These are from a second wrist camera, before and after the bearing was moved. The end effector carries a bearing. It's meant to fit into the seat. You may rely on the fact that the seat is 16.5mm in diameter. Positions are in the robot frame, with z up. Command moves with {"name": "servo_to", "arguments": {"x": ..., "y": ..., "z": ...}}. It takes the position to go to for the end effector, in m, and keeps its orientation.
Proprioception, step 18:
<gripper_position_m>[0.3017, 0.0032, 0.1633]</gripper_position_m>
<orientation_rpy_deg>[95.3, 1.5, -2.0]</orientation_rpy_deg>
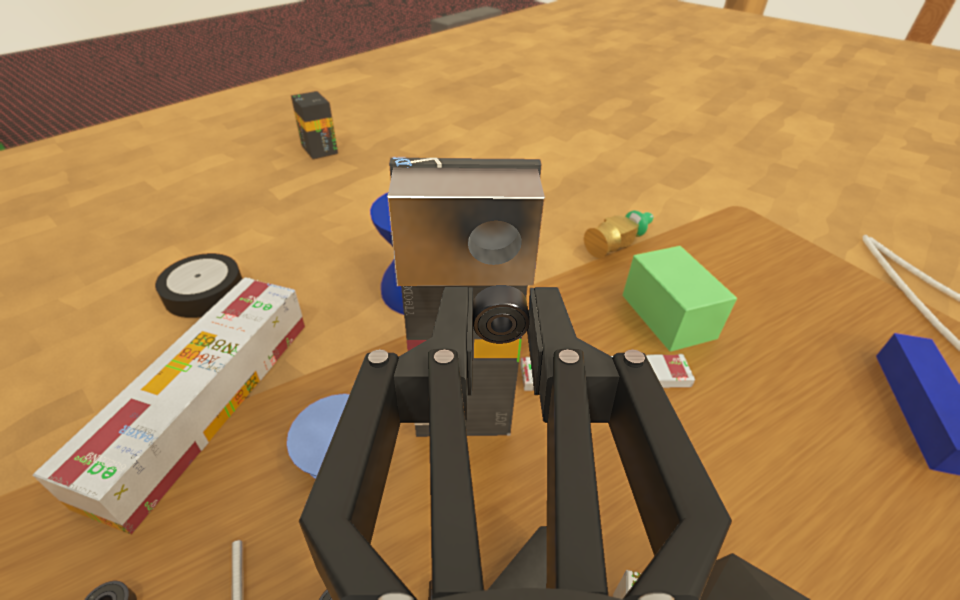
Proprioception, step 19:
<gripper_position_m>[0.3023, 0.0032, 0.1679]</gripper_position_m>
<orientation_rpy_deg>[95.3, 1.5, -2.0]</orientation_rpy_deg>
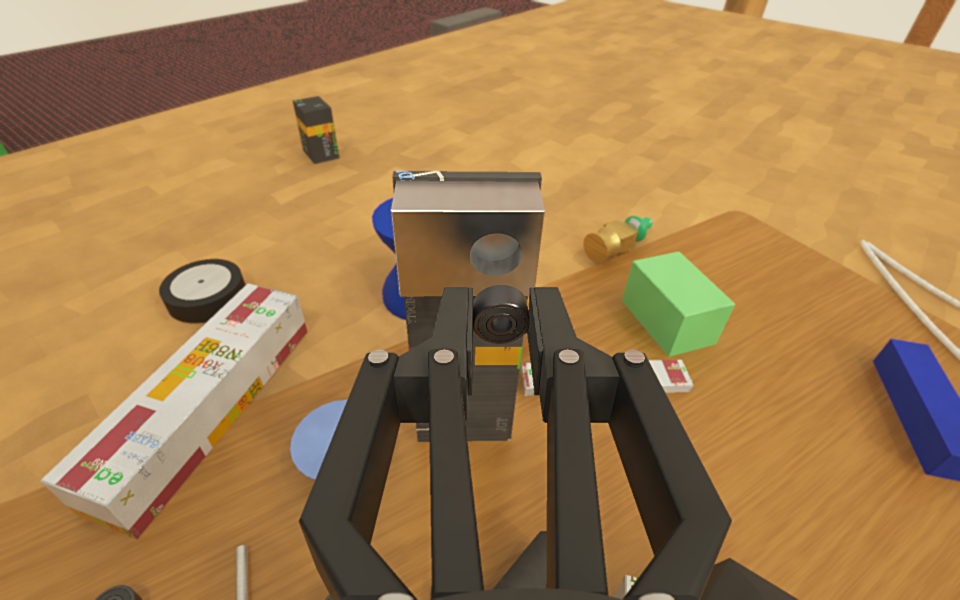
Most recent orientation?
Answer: [95.3, 1.5, -2.0]
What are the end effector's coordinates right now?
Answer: [0.3023, 0.0032, 0.1679]
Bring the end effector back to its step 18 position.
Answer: {"name": "servo_to", "arguments": {"x": 0.3017, "y": 0.0032, "z": 0.1633}}
